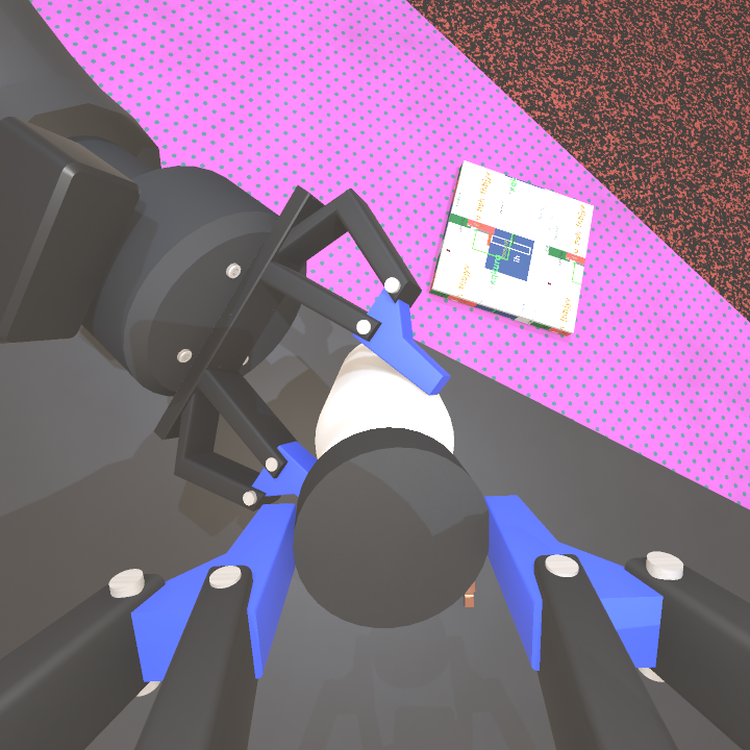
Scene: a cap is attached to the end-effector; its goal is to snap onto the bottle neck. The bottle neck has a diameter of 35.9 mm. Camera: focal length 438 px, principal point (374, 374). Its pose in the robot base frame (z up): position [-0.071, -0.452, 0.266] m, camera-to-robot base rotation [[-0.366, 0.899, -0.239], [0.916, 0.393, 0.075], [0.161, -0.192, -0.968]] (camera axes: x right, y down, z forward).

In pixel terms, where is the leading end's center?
(385, 510)
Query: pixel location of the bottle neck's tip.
(385, 488)
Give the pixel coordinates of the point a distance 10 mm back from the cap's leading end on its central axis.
(392, 535)
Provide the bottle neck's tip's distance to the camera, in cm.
11.3 cm
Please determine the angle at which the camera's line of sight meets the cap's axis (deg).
30.2
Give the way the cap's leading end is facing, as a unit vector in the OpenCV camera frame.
[-0.12, -0.21, 0.97]
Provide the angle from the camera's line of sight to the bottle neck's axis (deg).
26.7
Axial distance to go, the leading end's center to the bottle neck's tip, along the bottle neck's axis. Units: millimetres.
11.3 mm
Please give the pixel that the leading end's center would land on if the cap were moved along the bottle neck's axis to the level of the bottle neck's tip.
(385, 487)
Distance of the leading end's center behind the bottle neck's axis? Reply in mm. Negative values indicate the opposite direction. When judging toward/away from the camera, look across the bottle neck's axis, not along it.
-0.1
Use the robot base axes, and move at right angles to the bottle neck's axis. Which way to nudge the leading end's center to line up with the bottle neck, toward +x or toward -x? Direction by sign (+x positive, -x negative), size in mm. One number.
0.1
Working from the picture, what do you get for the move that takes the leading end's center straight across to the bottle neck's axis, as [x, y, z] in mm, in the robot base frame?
[0.1, 0.2, 0.0]
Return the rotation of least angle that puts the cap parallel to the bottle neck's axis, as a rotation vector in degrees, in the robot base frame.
[6, 3, -3]
